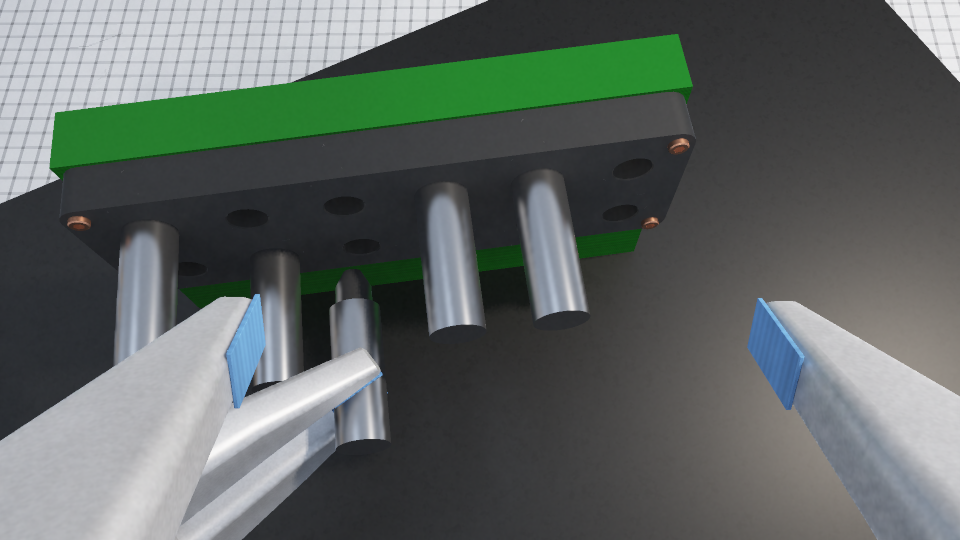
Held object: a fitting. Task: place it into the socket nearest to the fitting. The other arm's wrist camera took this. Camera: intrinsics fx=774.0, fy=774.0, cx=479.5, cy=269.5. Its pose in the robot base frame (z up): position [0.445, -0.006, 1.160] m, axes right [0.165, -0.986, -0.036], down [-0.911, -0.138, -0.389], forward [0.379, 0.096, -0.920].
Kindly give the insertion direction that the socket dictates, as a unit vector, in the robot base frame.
[0.96, 0.29, 0.00]
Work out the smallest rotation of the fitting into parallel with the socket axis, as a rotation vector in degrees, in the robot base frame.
[1, -4, -1]
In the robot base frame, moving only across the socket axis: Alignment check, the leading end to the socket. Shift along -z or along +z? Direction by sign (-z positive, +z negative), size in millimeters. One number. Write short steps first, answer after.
Move right ≈ 3.8 mm, along [0.28, -0.95, -0.15]
Move to the far side ≈ 2.3 mm, along [-0.04, 0.14, -0.99]
z: 3.8 × -0.15 + 2.3 × -0.99 = -2.8 mm
Answer: +2.8
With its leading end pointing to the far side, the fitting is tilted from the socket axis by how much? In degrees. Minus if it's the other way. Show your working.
Leading end at (352, 273)
50 mm back along its center line: (361, 417)
If it were straight, that would be at (362, 420)
The difference has a component of 3.0 px to the near side
At about 0.75 px/mm, that's 3.0 / 0.75 = 4.0 mm
Its tail end leans asin(4.0 / 50) = 5° that way, so its leading end points to the far side
Answer: +5
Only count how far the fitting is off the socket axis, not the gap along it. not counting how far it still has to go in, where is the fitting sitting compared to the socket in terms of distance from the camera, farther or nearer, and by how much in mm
nearer, 2.3 mm
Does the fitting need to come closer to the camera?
No.
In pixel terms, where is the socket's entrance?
(361, 247)
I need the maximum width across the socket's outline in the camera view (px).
36 px
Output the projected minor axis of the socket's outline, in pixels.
15 px
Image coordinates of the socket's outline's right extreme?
(379, 246)
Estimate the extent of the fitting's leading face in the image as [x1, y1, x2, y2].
[342, 268, 361, 277]
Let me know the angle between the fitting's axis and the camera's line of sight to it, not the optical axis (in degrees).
62°
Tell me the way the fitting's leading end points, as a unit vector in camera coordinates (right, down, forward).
[-0.13, -0.88, 0.46]
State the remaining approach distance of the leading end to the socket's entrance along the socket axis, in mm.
10.4 mm
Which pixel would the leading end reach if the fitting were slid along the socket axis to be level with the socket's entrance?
(350, 245)
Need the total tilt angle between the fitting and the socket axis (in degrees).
5°
